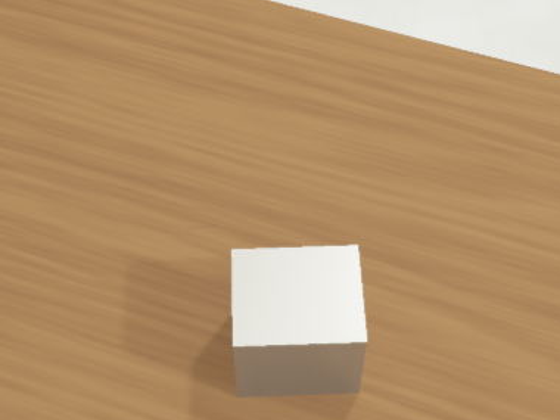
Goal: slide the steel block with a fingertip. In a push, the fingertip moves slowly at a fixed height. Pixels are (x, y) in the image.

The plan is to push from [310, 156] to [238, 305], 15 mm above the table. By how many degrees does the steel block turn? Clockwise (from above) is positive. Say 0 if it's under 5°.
-38

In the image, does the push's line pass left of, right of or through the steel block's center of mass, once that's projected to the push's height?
Left of it

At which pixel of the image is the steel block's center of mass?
[296, 322]

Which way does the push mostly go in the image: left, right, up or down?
down
